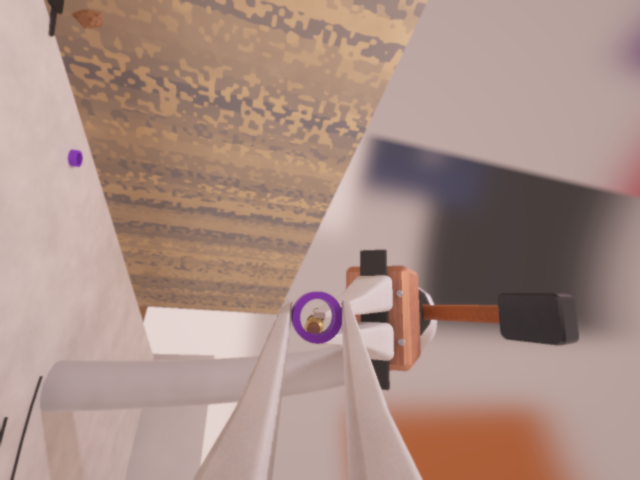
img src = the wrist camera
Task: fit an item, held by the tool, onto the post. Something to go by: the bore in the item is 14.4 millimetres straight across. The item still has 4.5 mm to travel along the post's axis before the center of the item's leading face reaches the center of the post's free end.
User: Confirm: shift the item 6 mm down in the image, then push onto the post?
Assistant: Not yet. Tilt the item's back end 12° left, pivoting on its leading end. Then make that move, and guide it straight on.

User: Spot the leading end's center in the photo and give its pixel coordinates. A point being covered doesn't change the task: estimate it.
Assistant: (315, 315)

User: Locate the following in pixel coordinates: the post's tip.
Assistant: (313, 329)

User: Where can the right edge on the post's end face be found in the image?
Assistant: (320, 329)

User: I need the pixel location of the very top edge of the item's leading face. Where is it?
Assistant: (315, 291)

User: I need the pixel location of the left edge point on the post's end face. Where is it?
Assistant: (306, 328)

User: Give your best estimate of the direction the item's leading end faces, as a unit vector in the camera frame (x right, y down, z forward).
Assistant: [-0.19, 0.18, 0.97]

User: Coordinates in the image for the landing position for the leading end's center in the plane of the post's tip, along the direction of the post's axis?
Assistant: (315, 315)

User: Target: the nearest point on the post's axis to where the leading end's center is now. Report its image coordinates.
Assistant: (313, 330)

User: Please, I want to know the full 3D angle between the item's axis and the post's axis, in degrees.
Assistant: 12
